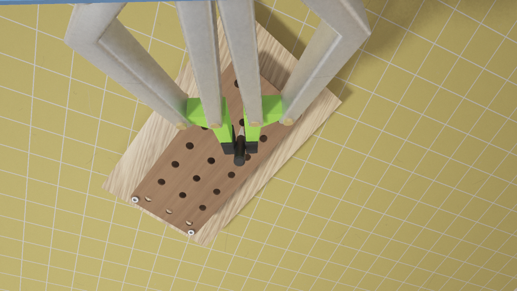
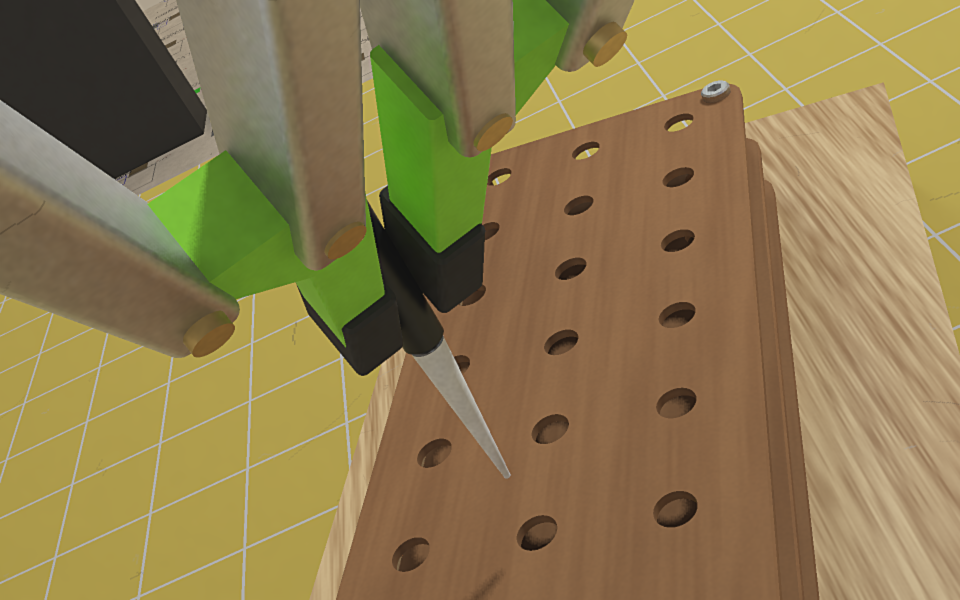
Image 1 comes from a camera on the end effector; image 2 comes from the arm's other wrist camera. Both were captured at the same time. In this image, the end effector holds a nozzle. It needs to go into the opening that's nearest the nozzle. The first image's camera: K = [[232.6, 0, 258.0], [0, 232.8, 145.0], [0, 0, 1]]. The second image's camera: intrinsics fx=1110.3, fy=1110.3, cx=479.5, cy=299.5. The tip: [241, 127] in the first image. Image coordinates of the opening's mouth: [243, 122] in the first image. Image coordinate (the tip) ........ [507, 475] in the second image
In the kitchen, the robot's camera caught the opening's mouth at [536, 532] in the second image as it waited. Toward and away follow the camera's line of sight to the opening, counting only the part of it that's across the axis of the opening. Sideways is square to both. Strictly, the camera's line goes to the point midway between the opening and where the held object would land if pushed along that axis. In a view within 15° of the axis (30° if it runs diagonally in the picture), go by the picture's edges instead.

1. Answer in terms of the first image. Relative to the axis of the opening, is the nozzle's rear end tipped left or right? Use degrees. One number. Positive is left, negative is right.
0

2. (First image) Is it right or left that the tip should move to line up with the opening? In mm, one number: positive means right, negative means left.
0.7

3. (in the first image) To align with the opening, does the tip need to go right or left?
Right
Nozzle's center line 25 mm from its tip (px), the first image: [241, 137]
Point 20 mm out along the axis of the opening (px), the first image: [242, 129]
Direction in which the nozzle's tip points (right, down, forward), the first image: [-0.05, -0.35, 0.93]
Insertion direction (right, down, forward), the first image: [-0.04, -0.35, 0.93]
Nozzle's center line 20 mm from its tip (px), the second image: [452, 385]
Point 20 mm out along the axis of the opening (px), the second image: [486, 449]
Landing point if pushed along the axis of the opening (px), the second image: [539, 529]
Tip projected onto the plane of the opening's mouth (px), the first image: [242, 122]
